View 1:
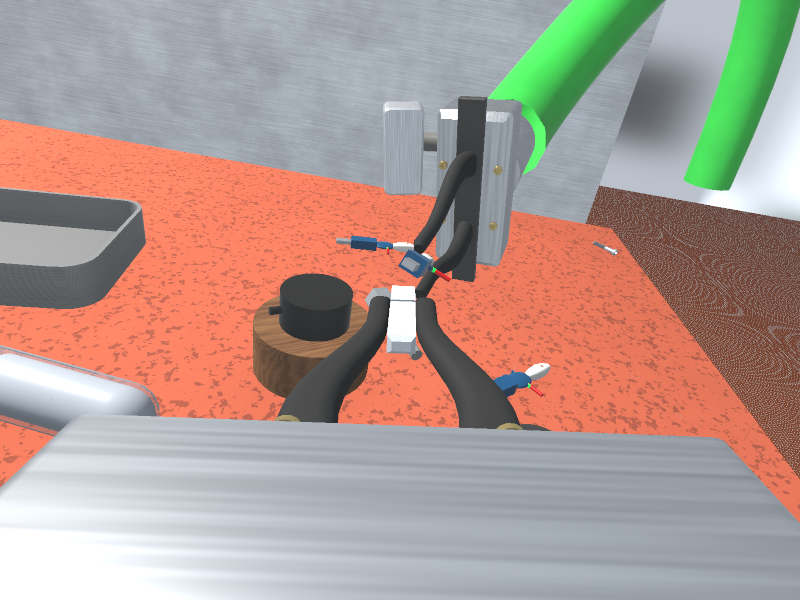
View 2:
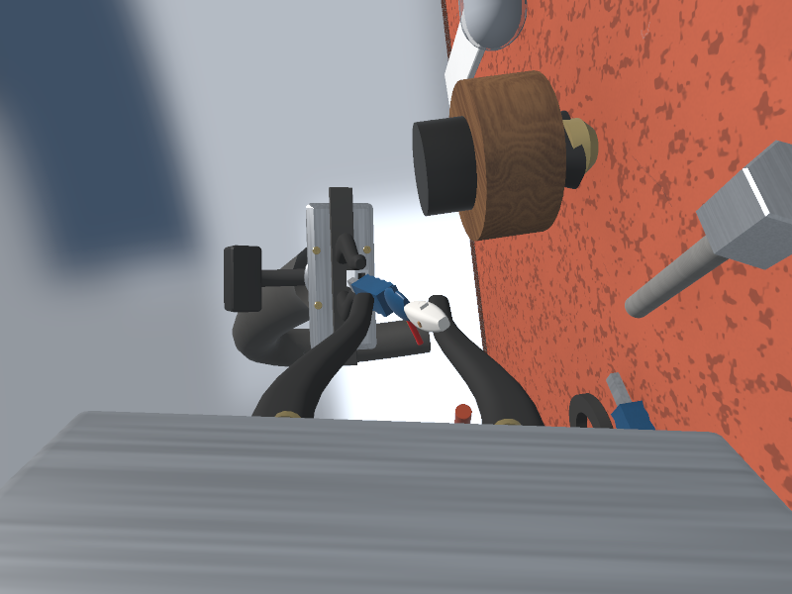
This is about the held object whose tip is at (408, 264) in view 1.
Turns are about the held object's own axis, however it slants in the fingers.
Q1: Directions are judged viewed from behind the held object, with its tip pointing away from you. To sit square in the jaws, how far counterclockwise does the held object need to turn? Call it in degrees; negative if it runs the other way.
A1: -29
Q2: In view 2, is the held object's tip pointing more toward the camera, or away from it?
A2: Away
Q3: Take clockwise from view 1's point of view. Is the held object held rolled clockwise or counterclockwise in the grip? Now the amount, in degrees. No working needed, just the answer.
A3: 29° clockwise
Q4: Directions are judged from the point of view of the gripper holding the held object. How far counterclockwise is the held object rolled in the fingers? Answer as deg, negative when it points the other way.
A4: 29
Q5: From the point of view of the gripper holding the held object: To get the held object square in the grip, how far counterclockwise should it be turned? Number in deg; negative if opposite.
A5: -29
